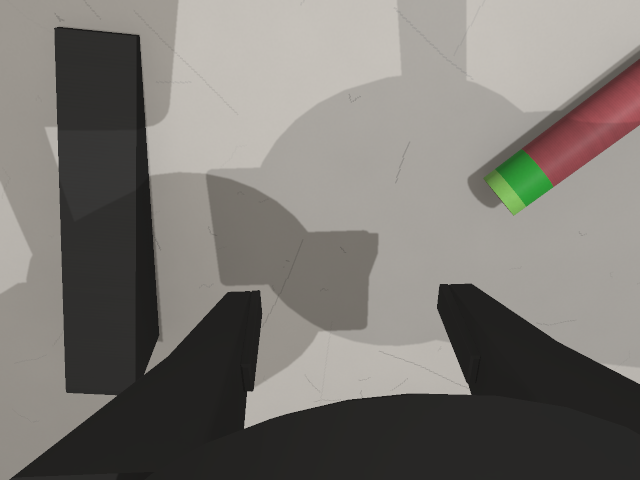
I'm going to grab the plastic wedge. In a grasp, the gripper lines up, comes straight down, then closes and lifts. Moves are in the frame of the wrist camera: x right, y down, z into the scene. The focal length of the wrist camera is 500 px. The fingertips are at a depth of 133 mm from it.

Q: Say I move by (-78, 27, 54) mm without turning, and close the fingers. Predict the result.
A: It's held firmly, and lifts cleanly.
